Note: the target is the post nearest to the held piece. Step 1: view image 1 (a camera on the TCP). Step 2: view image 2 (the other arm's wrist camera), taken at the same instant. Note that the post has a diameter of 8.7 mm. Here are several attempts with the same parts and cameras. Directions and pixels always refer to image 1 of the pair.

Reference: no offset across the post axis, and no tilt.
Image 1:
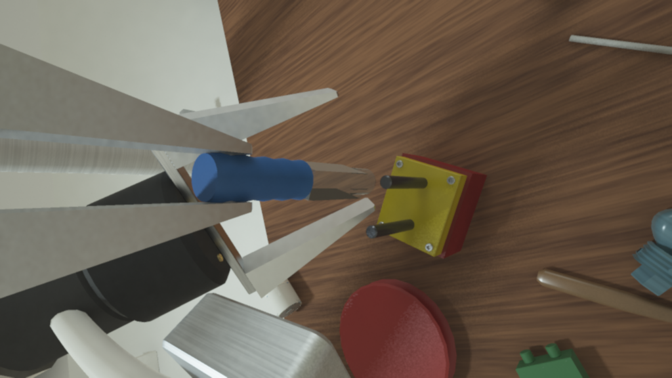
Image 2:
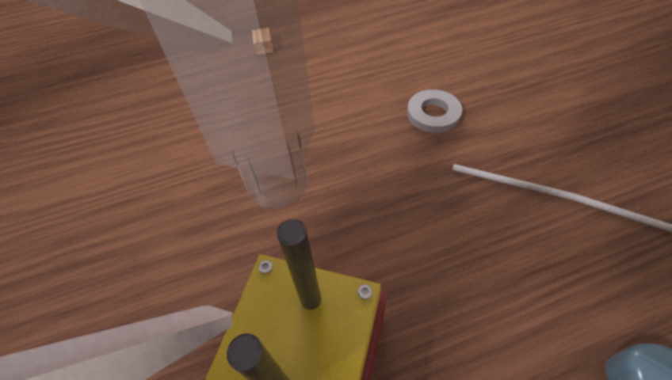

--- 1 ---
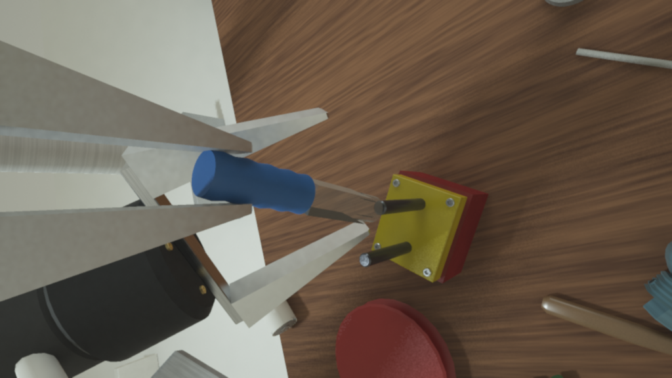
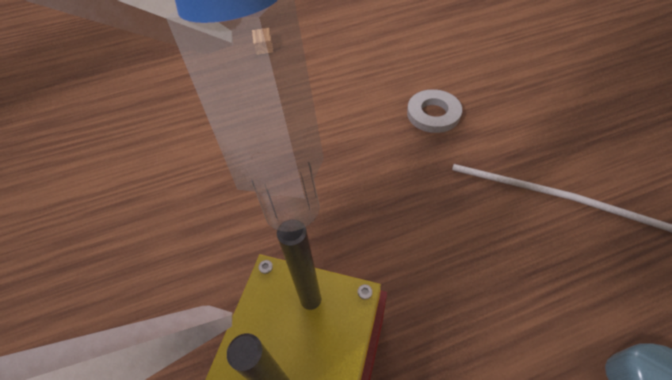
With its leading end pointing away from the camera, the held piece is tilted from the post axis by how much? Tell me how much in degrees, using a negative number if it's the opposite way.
-2.5
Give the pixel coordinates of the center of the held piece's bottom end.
(372, 209)
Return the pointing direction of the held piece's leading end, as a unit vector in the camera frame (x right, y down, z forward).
[0.66, 0.17, 0.73]

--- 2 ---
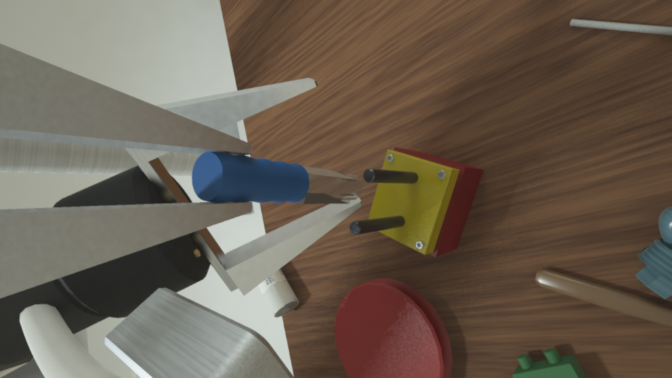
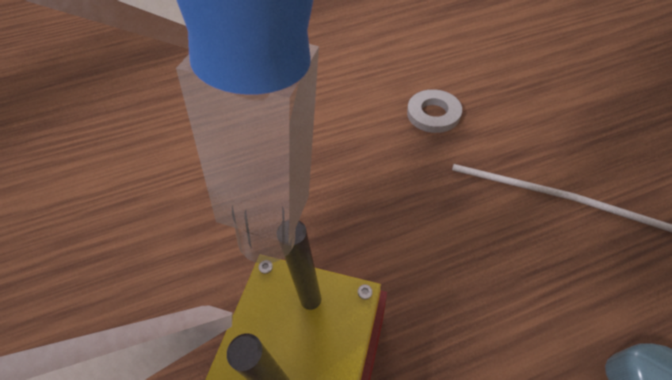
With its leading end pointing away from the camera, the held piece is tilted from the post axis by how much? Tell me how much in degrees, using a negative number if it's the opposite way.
8.4
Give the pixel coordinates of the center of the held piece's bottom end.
(352, 187)
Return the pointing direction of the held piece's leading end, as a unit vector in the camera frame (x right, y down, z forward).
[0.53, 0.04, 0.85]

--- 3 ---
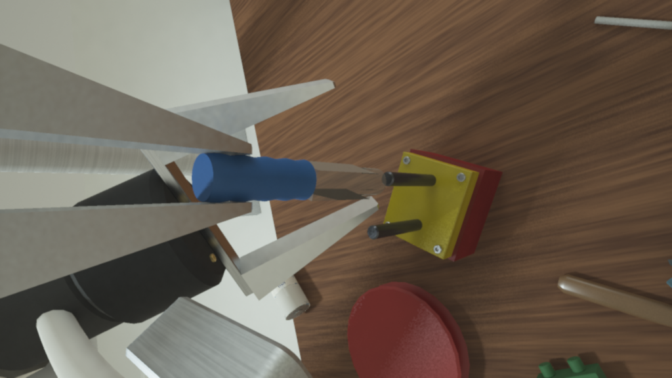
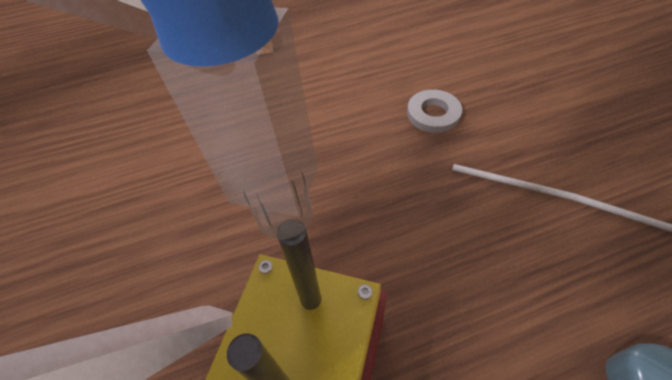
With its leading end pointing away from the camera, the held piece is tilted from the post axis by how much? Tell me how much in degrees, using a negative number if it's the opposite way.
-1.6
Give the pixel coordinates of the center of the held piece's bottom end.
(375, 181)
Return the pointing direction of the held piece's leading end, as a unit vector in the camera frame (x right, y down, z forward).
[0.68, 0.00, 0.73]

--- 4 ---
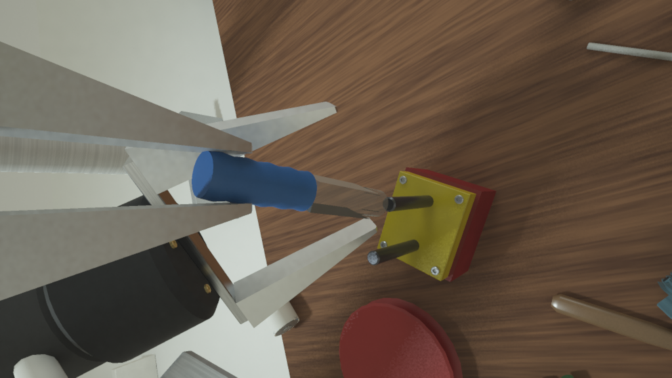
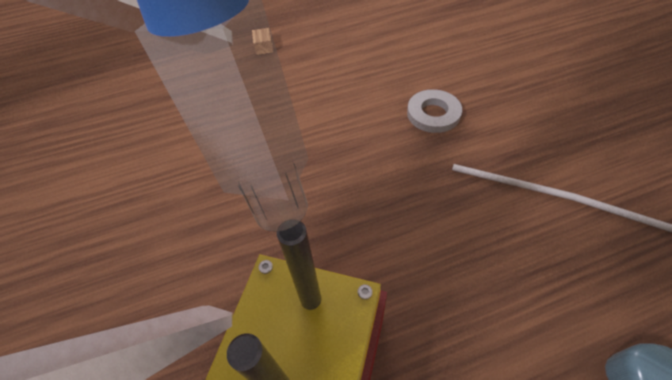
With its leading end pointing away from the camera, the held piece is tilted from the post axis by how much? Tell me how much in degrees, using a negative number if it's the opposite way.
-5.6
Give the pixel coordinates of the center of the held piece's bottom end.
(377, 203)
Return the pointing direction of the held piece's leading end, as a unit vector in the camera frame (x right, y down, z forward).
[0.69, 0.14, 0.71]

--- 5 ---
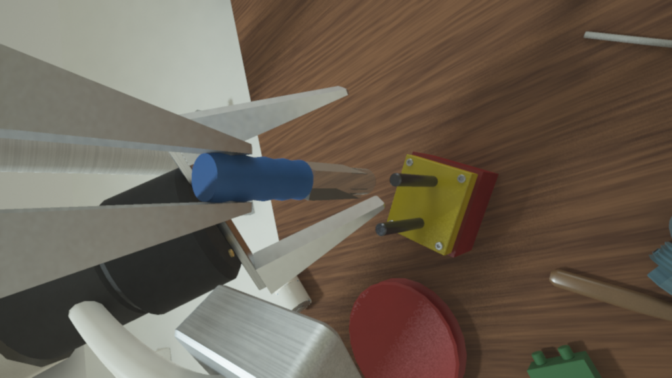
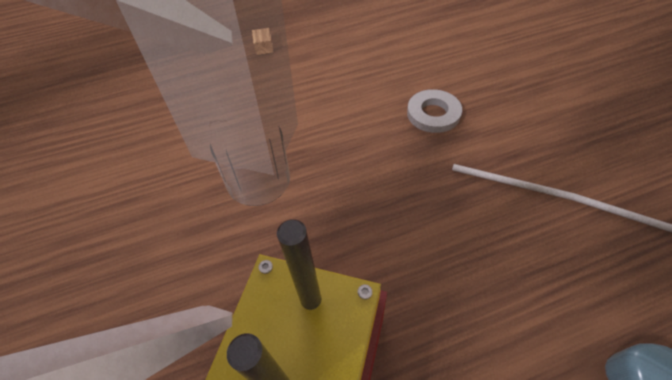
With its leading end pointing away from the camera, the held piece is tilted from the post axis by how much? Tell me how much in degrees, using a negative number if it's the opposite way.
1.9
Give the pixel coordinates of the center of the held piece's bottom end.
(365, 181)
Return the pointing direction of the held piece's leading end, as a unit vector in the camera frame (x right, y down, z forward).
[0.62, 0.00, 0.79]
